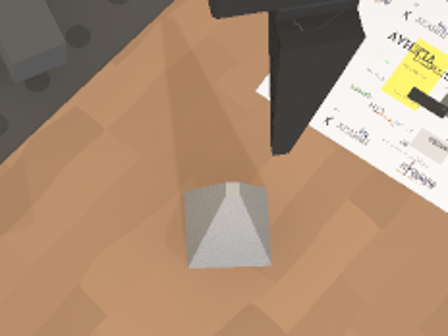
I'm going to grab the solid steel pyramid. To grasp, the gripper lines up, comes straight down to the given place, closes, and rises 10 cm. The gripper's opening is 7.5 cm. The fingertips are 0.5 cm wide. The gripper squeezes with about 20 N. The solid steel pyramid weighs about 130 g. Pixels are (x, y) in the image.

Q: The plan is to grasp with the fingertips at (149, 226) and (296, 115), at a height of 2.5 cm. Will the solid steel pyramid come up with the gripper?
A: No.
